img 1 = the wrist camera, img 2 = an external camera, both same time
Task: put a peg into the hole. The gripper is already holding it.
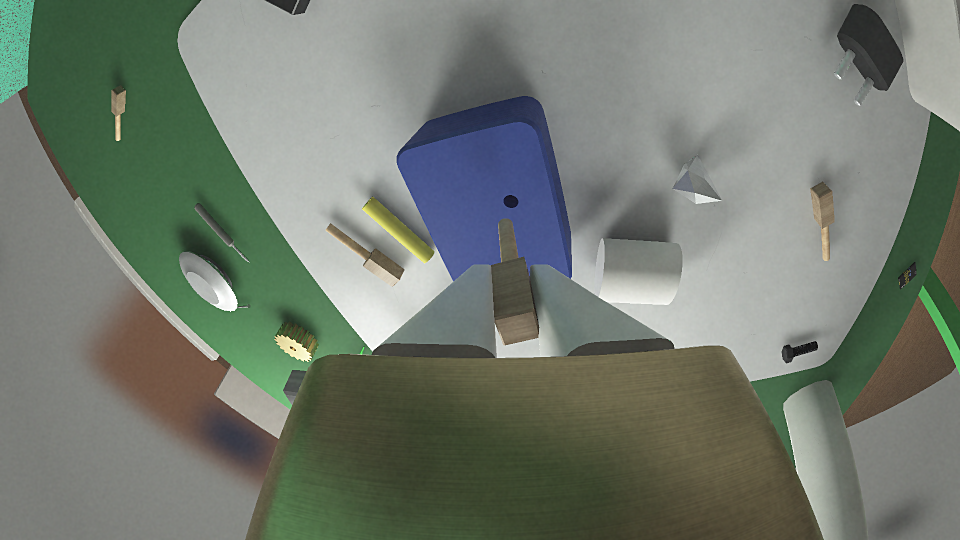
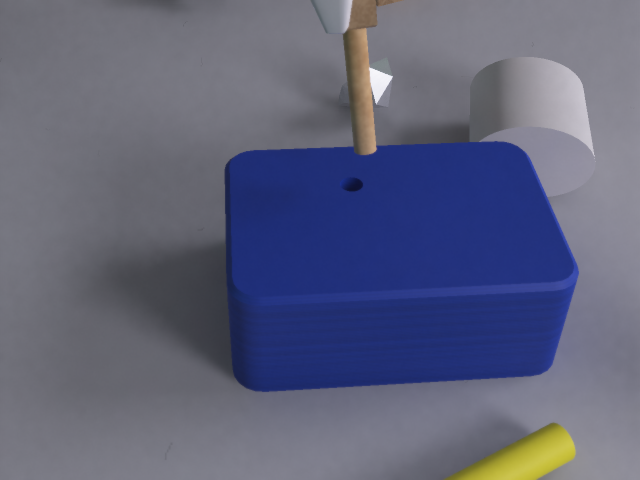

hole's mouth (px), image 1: [510, 201]
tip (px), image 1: [505, 225]
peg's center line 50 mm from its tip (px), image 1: [517, 319]
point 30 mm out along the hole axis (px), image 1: [500, 252]
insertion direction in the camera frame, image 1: [0.17, -0.67, 0.72]
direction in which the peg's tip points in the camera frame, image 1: [0.00, -0.55, 0.84]
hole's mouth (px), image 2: [351, 184]
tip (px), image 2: [365, 150]
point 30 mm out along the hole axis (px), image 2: [357, 79]
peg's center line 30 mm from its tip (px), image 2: [354, 26]
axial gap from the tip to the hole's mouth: 0.0113 m
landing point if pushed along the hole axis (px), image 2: [362, 187]
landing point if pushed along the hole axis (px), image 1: [509, 207]
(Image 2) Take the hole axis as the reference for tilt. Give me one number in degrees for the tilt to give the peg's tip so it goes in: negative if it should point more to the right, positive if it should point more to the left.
+8°
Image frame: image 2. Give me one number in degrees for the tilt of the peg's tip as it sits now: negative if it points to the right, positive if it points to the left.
-8°
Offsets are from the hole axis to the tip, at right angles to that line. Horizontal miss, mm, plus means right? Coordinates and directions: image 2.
2.8 mm
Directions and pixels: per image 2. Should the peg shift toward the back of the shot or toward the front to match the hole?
Toward the back
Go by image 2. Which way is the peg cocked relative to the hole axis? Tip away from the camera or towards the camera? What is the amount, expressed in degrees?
towards, 11°
